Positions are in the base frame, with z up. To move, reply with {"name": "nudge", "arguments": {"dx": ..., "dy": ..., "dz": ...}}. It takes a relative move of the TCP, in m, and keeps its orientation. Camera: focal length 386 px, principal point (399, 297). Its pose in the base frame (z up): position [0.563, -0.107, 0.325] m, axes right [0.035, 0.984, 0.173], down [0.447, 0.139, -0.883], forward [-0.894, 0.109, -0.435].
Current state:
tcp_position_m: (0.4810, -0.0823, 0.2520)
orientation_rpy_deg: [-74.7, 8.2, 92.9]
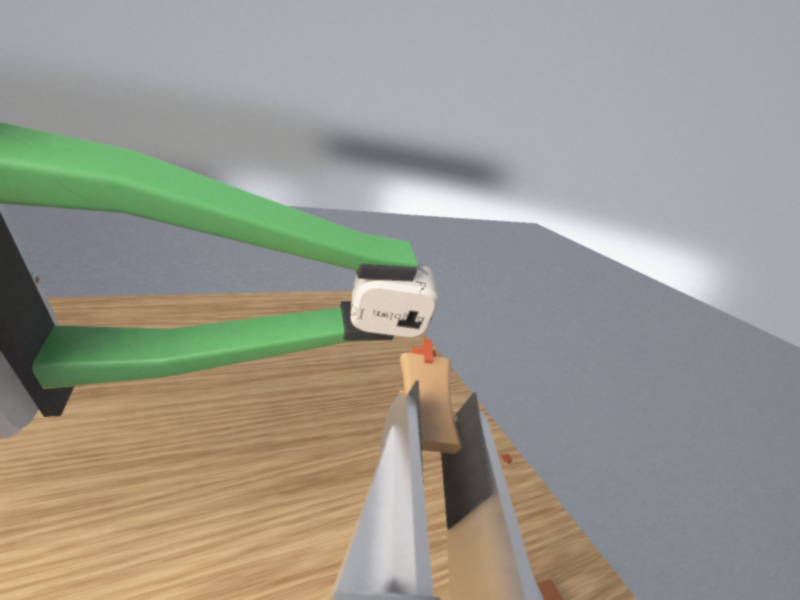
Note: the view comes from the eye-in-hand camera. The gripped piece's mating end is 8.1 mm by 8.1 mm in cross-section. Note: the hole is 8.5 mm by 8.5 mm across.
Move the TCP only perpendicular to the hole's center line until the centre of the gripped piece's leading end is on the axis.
{"name": "nudge", "arguments": {"dx": -0.0020, "dy": -0.0014, "dz": -0.0078}}
